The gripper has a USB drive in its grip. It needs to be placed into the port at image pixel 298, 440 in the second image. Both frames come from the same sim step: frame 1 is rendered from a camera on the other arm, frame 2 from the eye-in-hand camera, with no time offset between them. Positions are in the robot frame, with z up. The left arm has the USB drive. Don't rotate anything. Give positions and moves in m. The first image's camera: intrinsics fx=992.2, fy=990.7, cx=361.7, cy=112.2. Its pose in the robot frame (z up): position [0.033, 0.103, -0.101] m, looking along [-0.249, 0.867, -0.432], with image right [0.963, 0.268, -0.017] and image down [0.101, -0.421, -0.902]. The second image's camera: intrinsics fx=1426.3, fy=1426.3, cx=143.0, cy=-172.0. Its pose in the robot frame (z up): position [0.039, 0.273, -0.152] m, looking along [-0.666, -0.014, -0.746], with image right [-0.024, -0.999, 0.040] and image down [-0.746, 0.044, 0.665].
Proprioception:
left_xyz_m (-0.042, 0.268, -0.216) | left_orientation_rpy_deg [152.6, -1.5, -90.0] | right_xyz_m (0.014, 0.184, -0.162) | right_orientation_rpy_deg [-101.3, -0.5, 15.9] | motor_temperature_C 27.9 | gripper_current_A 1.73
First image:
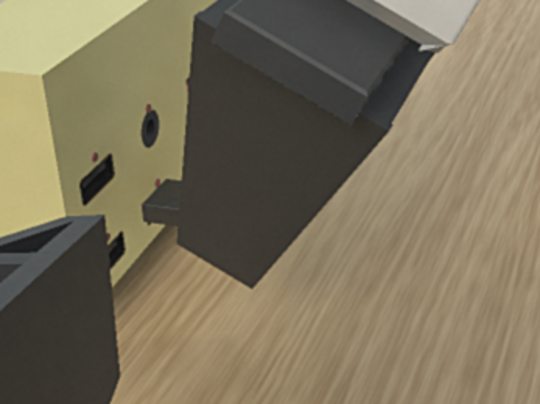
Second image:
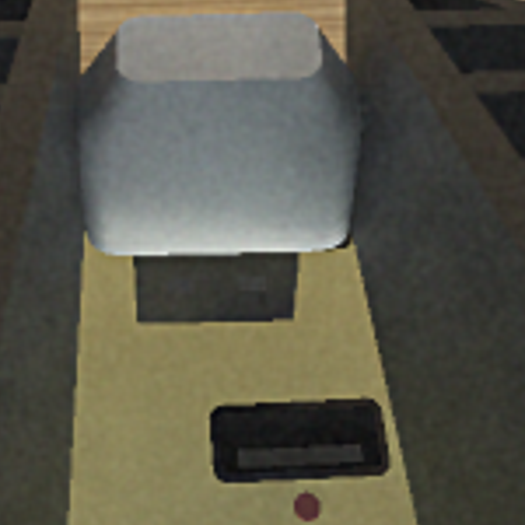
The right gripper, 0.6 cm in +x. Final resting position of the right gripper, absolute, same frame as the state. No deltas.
(0.020, 0.184, -0.162)

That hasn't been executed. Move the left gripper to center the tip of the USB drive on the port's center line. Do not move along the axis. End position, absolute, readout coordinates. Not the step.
(-0.042, 0.262, -0.209)
